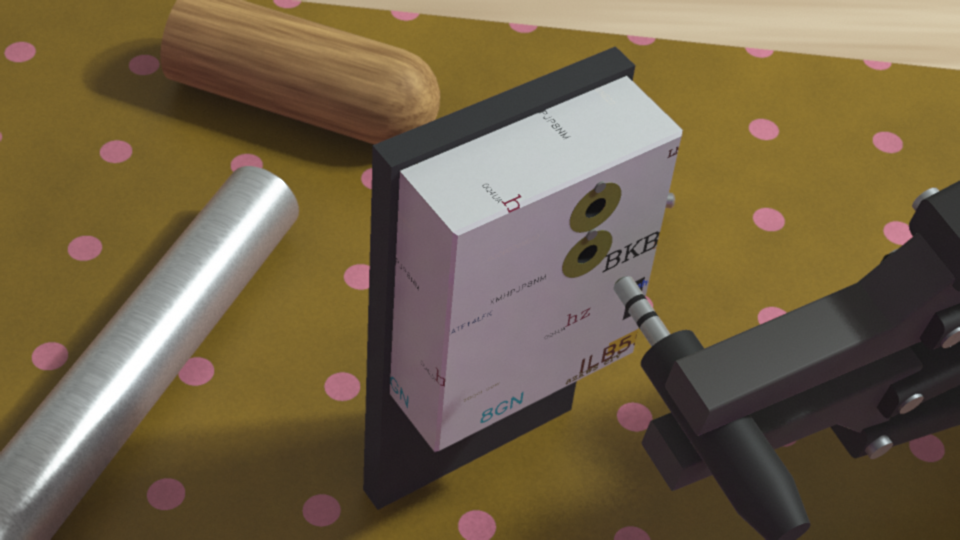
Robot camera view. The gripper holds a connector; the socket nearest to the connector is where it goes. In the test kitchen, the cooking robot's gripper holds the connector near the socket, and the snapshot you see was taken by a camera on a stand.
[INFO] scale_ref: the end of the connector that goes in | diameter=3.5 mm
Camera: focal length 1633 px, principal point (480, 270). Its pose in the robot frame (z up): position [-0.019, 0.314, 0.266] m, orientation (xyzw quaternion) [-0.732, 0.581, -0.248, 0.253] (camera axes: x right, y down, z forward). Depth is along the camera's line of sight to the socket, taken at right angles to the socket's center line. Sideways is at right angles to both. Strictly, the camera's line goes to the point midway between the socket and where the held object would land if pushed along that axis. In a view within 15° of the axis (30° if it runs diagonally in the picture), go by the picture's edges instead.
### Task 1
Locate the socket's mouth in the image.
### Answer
(587, 254)
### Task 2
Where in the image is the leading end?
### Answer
(621, 281)
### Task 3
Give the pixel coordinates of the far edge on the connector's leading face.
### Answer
(623, 283)
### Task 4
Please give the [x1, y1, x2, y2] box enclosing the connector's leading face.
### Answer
[614, 276, 627, 286]
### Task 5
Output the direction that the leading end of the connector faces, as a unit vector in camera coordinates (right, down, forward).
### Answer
[-0.46, -0.75, 0.47]
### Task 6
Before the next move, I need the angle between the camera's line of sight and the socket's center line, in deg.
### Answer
61°
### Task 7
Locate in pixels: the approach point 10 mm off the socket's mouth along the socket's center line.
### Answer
(624, 294)
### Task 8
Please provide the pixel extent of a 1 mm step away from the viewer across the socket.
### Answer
3.0
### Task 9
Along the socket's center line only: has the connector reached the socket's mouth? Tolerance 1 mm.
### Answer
no
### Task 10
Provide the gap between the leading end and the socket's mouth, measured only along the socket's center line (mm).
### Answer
8.6 mm
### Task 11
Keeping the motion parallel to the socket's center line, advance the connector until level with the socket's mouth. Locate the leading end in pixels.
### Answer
(589, 246)
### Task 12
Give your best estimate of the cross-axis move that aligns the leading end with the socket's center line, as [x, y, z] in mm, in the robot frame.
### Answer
[-0.1, 0.1, -1.8]
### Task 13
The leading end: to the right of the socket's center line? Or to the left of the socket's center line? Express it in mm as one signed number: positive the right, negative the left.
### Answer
+1.0
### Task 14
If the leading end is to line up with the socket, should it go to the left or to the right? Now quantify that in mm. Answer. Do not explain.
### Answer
left, 1.0 mm
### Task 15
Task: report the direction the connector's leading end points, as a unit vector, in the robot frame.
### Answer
[0.76, 0.64, 0.11]
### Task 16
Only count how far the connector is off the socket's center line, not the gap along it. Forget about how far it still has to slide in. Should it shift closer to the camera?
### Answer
No
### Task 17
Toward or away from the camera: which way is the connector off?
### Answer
Toward the camera
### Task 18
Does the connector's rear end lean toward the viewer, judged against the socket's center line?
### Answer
no
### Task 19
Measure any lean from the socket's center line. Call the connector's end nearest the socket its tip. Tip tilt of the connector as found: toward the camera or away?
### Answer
As found, the tip is tilted 2° toward the camera.
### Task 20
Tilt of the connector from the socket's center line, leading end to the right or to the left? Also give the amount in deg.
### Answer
right, 8°
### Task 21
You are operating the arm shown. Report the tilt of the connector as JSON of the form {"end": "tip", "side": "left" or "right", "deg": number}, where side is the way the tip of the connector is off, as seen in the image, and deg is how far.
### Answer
{"end": "tip", "side": "right", "deg": 8}
